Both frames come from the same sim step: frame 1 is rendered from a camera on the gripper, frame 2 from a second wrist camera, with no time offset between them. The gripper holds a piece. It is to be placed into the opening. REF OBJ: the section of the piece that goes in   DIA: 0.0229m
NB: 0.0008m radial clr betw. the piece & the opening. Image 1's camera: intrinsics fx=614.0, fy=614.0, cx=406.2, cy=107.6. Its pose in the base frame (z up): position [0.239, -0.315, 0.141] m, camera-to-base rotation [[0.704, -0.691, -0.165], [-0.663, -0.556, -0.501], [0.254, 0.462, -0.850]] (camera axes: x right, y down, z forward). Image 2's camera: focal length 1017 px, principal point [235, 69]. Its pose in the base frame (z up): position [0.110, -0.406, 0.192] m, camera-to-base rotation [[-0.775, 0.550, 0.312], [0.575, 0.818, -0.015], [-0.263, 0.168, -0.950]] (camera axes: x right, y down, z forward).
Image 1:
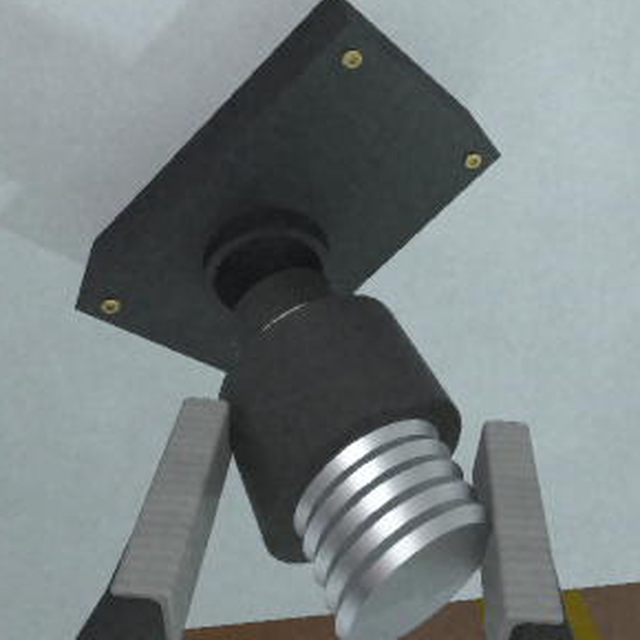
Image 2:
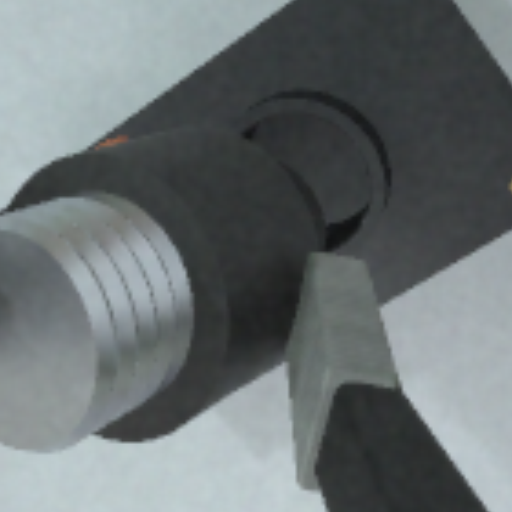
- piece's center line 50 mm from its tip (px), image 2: [50, 320]
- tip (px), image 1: [282, 309]
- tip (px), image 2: [263, 227]
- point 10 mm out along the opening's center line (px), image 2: [283, 203]
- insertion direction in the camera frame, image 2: [0.26, -0.17, 0.95]
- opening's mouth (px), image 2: [296, 185]
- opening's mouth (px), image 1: [269, 279]

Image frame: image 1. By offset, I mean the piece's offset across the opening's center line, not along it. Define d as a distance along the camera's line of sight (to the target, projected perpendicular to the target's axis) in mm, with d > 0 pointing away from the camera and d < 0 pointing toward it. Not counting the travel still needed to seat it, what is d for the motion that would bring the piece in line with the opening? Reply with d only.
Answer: 3

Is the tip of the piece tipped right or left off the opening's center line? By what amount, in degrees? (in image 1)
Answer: left, 16 degrees
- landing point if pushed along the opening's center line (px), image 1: [277, 267]
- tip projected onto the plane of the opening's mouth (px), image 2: [281, 202]
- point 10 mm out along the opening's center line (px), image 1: [272, 312]
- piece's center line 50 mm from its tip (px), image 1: [400, 538]

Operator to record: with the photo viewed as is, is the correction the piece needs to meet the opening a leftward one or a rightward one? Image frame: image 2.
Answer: Rightward

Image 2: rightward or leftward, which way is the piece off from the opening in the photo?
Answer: leftward
